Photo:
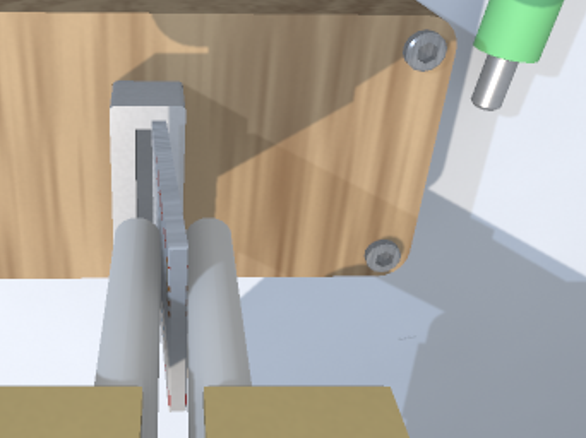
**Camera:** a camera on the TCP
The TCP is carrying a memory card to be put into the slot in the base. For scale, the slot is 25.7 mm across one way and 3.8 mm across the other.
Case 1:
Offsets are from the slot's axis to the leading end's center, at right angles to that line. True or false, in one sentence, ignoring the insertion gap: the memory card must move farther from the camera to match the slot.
True, it must move farther from the camera.
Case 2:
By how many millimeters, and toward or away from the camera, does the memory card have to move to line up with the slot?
4.1 mm away from the camera.
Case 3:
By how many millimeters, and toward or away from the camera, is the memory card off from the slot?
4.1 mm toward the camera.
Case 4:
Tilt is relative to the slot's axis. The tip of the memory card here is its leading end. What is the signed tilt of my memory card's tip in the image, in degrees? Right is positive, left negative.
-3°
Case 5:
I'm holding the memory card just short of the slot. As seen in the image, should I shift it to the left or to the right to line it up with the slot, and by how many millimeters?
To the left, 1.9 mm
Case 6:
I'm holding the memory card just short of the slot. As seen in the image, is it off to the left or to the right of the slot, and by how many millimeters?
To the right, 1.9 mm
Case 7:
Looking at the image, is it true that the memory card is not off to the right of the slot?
No
